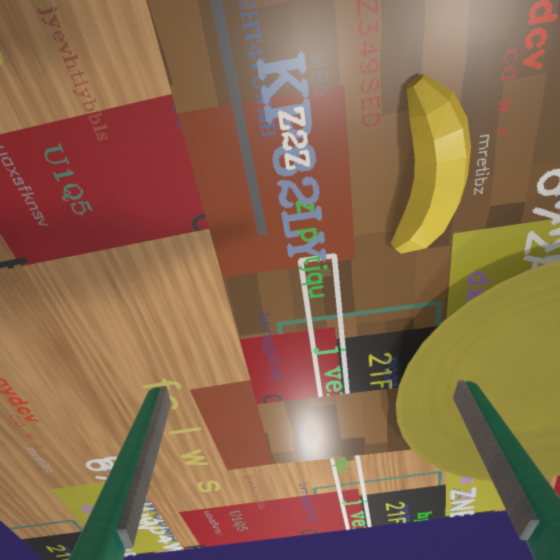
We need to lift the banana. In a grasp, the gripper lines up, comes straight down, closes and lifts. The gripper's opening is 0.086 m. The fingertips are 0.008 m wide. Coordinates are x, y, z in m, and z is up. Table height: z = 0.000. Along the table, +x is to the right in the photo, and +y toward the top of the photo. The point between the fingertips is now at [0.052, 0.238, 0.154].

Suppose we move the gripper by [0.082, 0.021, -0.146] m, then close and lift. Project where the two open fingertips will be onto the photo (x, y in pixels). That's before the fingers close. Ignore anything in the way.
[360, 171] and [508, 169]

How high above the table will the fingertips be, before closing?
0.008 m

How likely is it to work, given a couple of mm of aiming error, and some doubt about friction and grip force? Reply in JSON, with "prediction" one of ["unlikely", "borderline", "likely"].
{"prediction": "likely"}

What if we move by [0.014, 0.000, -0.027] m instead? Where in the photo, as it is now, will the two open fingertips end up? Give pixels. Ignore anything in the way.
[224, 336] and [464, 331]

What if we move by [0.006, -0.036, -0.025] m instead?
[210, 408] and [424, 403]
